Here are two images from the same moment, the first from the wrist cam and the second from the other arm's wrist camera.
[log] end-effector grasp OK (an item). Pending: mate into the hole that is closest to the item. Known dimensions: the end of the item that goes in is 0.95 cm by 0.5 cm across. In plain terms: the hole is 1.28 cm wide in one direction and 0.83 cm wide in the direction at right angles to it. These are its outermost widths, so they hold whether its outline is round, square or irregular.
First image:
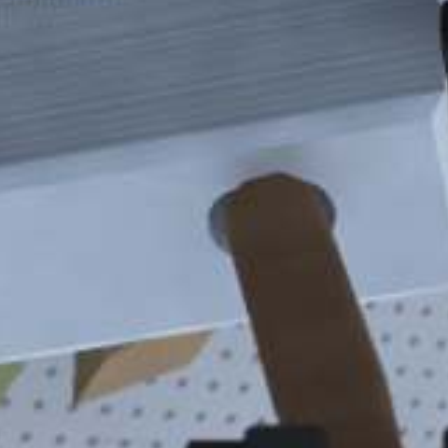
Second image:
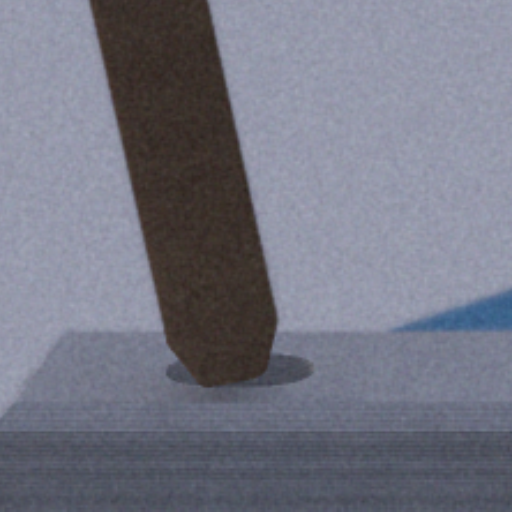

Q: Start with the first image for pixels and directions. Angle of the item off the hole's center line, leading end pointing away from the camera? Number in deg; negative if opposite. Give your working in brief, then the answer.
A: Leading end at [264, 189]
30 mm back along its center line: [317, 354]
If it were straight, that would be at [250, 385]
The difference has a component of 29.3 px towards the camera
At about 9.92 px/mm, that's 29.3 / 9.92 = 3.0 mm
Its tail end leans asin(3.0 / 30) = 6° that way, so its leading end points away from the camera
Final answer: 6
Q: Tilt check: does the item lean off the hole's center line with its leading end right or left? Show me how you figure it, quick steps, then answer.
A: Leading end at [264, 189]
30 mm back along its center line: [317, 354]
If it were straight, that would be at [250, 385]
The difference has a component of 65.1 px right
At about 11.96 px/mm, that's 65.1 / 11.96 = 5.4 mm
Its tail end leans asin(5.4 / 30) = 10° that way, so its leading end points left
Final answer: left
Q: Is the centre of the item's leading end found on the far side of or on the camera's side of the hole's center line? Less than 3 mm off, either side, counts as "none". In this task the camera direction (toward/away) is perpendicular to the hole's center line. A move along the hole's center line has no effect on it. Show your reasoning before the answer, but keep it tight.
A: The first image: leading end at [264, 189], hole at [271, 219]
The second image: leading end at [233, 376], hole at [240, 369]
Let g be the gap along the axis, d the offset away from the first image's camera, and s the offset to the right in the first image
s ≈ -0.9 mm
In the first image it looks -2.8 mm out along the axis: 0.55 g + 0.84 d = -2.8
In the second image it looks -0.5 mm out along the axis: 0.95 g + 0.29 d + 0.12 s = -0.5
Solving: g = 0.8 mm, d = -3.8 mm
Final answer: camera's side
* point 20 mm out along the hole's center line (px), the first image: [263, 345]
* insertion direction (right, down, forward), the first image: [-0.02, -0.36, 0.93]
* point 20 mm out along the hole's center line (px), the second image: [239, 137]
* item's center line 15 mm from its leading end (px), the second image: [194, 203]
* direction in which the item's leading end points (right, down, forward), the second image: [0.20, 0.97, 0.10]
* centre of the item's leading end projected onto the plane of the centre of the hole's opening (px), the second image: [233, 385]
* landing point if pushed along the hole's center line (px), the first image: [264, 185]
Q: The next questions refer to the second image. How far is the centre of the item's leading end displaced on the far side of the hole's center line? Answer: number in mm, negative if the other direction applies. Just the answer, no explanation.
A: -3.9
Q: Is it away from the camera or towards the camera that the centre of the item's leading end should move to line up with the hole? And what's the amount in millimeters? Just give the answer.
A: 3.9 mm away
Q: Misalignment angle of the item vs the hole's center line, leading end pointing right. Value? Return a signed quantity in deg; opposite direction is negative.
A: 12
